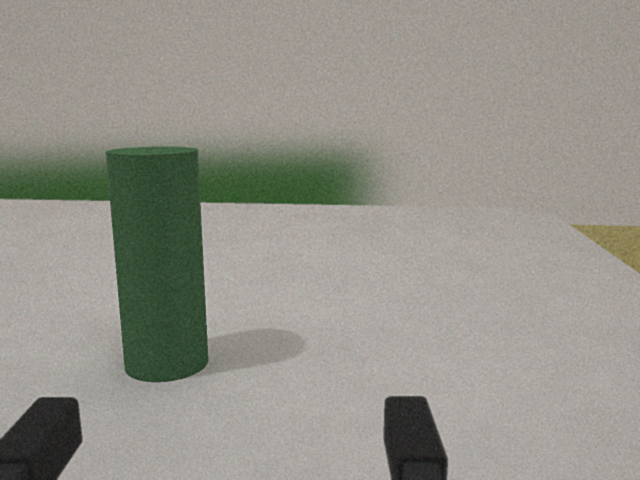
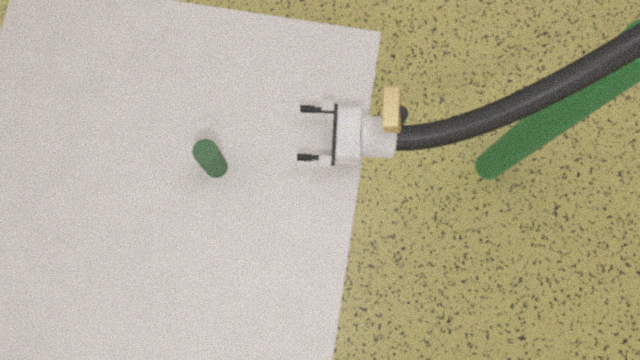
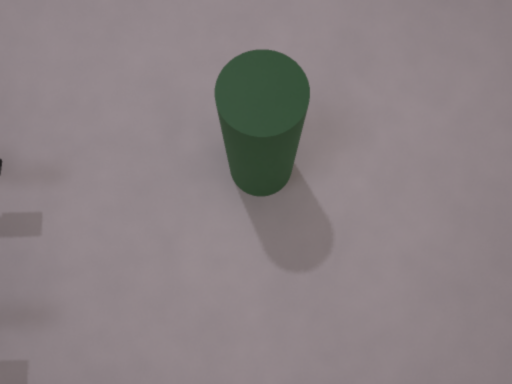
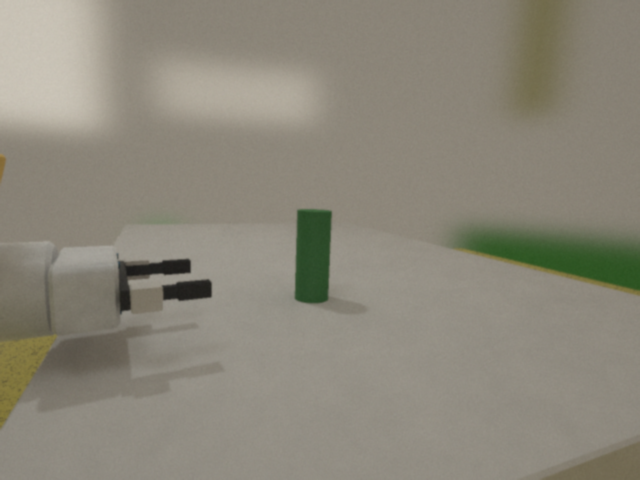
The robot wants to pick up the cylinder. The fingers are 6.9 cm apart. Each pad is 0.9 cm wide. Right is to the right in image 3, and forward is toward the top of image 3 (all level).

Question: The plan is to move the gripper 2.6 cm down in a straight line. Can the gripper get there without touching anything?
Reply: No
